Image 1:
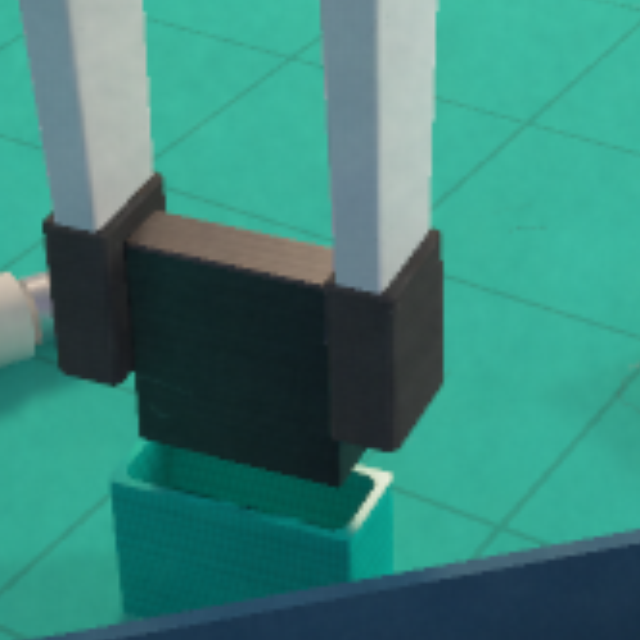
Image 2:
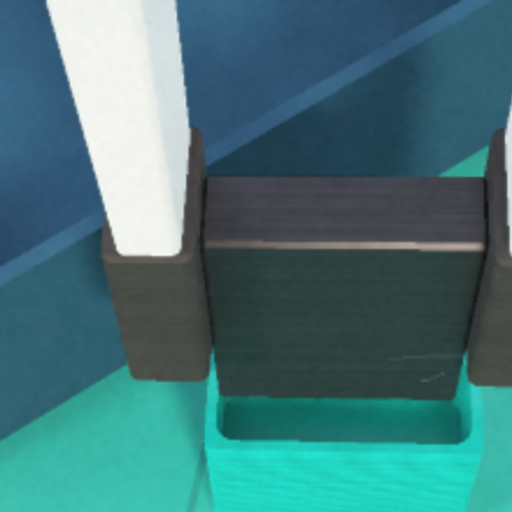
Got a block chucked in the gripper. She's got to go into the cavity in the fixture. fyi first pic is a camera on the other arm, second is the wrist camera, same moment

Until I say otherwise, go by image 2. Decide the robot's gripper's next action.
It's lined up and straight, so slide it straight in.
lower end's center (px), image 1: (252, 445)
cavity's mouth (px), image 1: (250, 476)
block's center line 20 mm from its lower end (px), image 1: (245, 319)
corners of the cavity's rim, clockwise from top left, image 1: (162, 423), (381, 477), (343, 533), (119, 476)
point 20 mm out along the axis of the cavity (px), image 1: (242, 353)
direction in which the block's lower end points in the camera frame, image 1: [0.01, 0.86, 0.52]
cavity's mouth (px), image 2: (343, 399)
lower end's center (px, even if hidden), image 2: (336, 368)
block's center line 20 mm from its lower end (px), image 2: (341, 272)
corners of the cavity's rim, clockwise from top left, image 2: (219, 355), (470, 359), (472, 445), (214, 439)
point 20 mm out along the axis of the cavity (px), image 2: (349, 310)
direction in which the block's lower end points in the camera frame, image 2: [0.05, 0.38, 0.92]
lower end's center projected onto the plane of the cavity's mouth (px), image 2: (335, 393)
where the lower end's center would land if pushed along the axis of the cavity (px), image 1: (254, 482)
